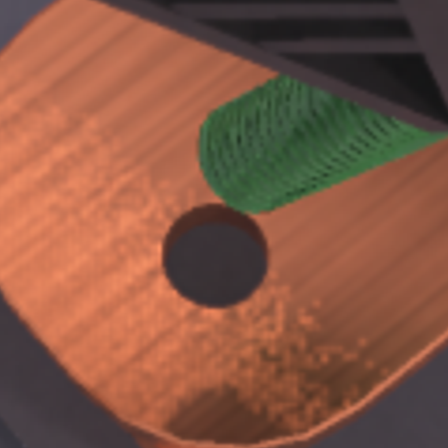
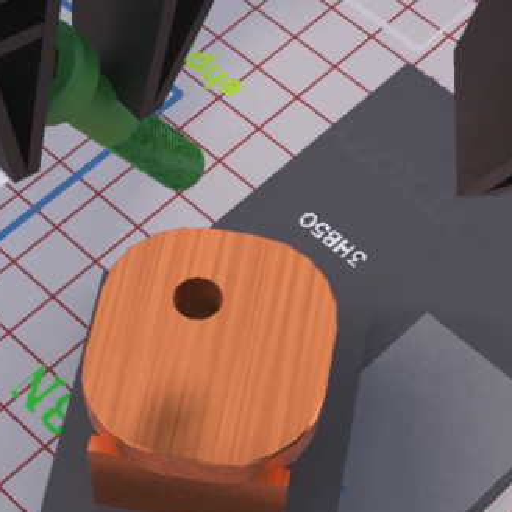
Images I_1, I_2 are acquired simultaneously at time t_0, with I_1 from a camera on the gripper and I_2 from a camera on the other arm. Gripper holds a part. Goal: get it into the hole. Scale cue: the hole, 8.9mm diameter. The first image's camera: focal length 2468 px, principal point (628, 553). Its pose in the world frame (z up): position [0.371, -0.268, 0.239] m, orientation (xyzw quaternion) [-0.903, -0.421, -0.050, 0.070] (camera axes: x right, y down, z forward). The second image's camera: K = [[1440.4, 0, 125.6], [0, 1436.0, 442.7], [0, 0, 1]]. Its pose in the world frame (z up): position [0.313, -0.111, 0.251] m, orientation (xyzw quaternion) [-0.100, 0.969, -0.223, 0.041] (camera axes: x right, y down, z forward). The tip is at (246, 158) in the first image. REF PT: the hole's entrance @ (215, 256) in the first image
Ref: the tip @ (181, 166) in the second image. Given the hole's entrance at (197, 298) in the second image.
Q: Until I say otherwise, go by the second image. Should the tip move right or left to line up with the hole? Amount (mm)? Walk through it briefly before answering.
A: Tip at (181, 166), hole at (197, 298)
Gap along the axis ≈ 38.9 mm
Pushed straight in, it lands at (181, 301)
Its miss has a component of 16.2 px left
Scale that way ≈ 5.69 px/mm
Offset = 16.2 / 5.69 = 2.8 mm
Answer: Right, 2.8 mm
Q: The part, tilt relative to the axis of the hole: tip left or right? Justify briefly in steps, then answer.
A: Tip at (181, 166)
30 mm back along its center line: (99, 109)
If it were straight, that would be at (181, 28)
The difference has a component of 81.1 px left
At about 7.53 px/mm, that's 81.1 / 7.53 = 10.8 mm
Its upper end leans asin(10.8 / 30) = 21° that way, so its tip points right
Answer: Right
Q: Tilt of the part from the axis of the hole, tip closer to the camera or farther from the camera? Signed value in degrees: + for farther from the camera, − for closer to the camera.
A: 22
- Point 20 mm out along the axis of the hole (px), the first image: (211, 201)
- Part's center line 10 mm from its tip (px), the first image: (324, 122)
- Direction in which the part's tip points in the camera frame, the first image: [-0.62, 0.11, 0.78]
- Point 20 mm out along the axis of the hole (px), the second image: (199, 233)
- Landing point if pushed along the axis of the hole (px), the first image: (247, 272)
